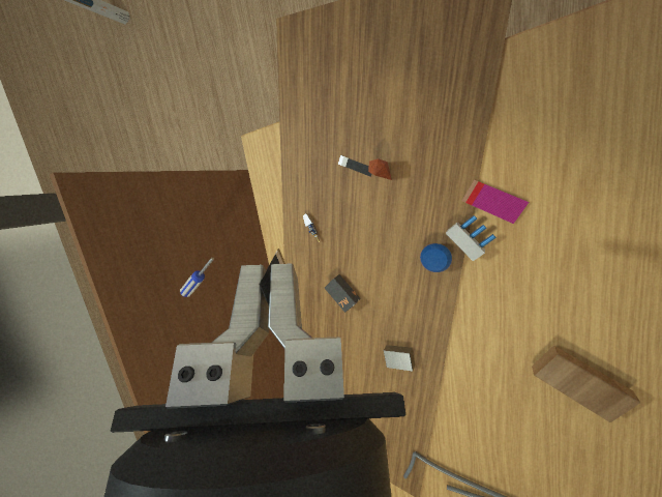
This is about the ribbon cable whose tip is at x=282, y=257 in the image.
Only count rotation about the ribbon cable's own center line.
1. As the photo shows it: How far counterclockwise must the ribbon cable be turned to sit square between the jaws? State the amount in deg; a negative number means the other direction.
-17.1
